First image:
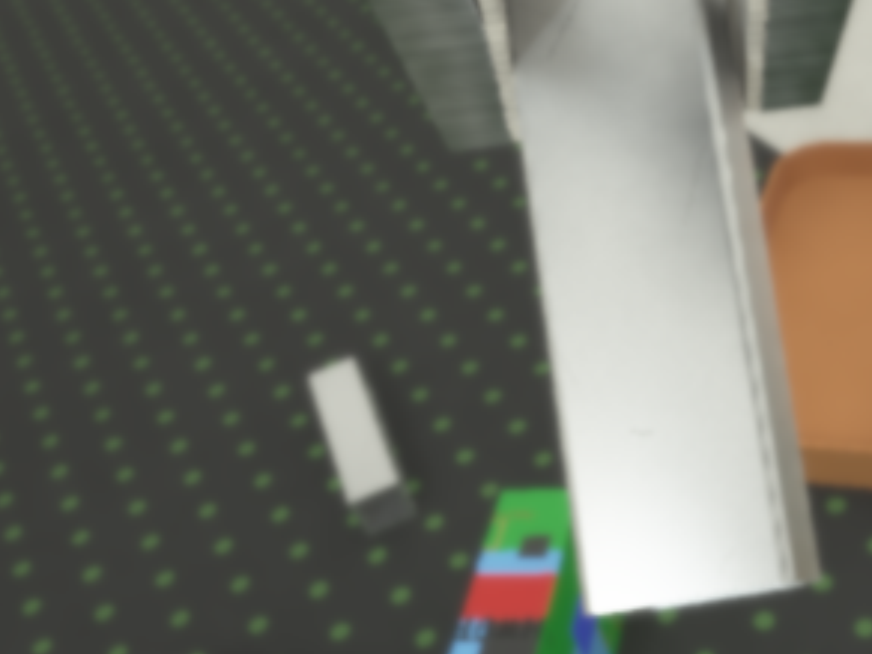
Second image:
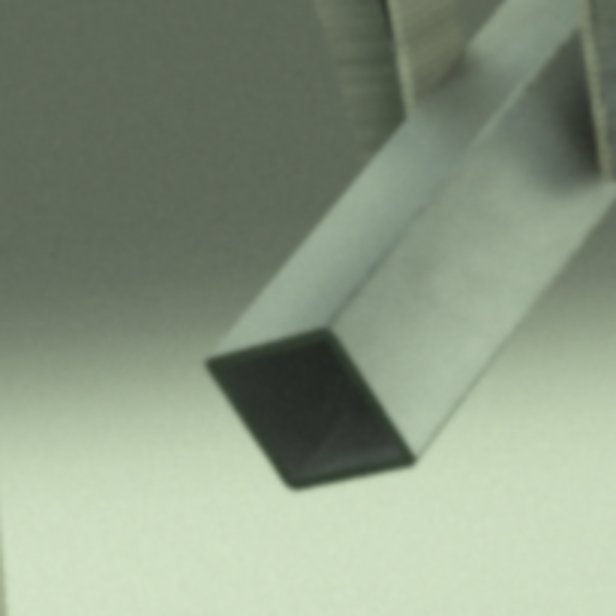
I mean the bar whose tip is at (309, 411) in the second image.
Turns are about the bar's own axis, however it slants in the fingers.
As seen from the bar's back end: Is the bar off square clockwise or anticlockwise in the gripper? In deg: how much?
15 degrees clockwise
